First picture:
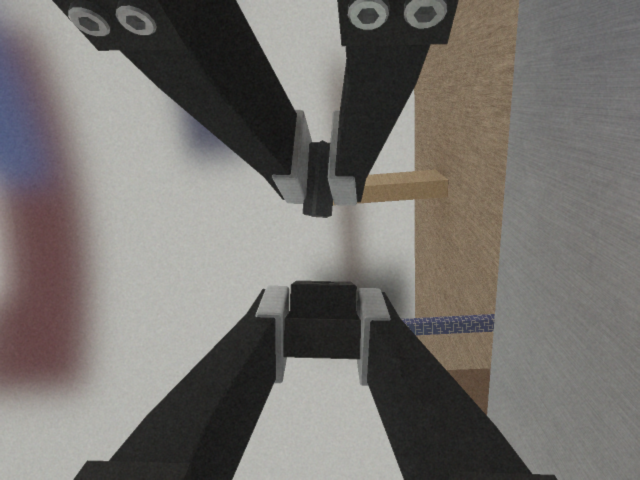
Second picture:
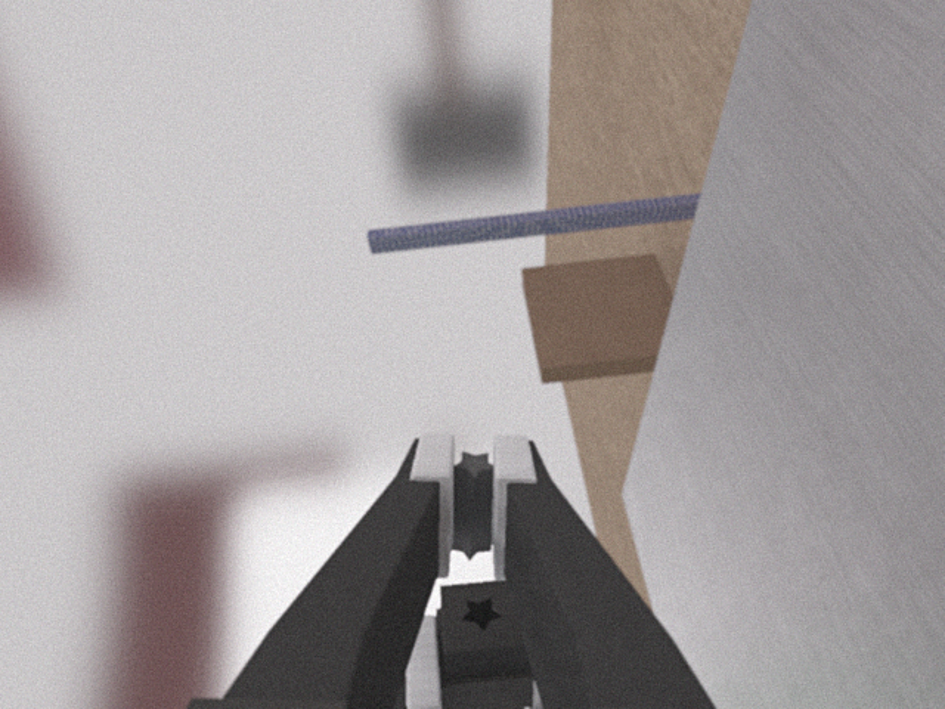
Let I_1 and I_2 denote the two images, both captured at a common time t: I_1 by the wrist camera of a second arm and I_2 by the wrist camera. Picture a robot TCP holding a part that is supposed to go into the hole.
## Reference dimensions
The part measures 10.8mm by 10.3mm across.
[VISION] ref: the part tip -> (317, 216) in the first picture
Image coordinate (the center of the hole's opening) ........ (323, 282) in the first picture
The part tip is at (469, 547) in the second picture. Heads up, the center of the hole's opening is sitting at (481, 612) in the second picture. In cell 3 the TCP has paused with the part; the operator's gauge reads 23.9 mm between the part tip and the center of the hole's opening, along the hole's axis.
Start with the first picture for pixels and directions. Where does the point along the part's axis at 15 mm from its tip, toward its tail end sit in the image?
(321, 175)
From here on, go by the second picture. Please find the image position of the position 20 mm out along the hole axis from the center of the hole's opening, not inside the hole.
(480, 557)
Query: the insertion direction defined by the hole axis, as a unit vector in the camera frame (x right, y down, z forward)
[0.01, 0.90, 0.44]
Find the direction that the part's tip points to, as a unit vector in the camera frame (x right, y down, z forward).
[-0.05, 0.90, 0.43]
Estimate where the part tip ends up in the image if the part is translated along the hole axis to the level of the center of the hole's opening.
(471, 613)
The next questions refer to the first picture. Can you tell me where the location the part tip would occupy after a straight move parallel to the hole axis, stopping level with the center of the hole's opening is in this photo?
(315, 282)
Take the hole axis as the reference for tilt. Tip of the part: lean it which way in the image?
Right
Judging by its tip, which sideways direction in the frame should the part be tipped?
Right
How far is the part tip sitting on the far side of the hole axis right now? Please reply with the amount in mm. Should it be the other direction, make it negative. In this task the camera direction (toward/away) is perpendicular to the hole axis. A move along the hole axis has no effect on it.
0
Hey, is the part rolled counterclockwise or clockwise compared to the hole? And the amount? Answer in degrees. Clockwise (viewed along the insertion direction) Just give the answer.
7 degrees clockwise
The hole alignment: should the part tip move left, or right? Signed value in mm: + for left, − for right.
-3
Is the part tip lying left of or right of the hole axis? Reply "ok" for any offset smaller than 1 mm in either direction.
Left
